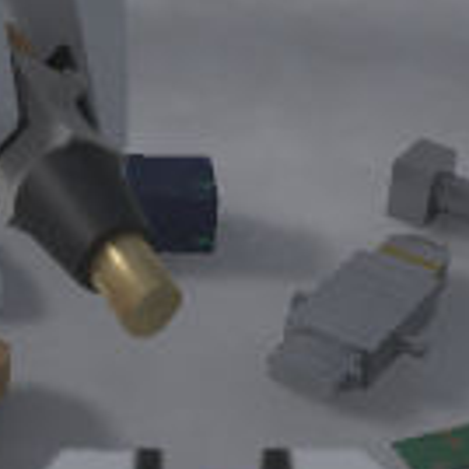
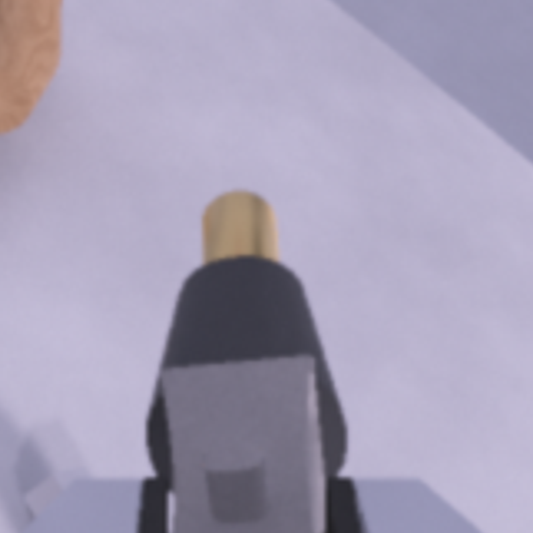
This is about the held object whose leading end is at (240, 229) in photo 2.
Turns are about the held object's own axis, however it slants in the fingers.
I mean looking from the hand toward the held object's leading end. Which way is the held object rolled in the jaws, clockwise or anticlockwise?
anticlockwise

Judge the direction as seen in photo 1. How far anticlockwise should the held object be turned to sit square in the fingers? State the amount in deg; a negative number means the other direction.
7

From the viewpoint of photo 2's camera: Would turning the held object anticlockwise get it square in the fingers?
no
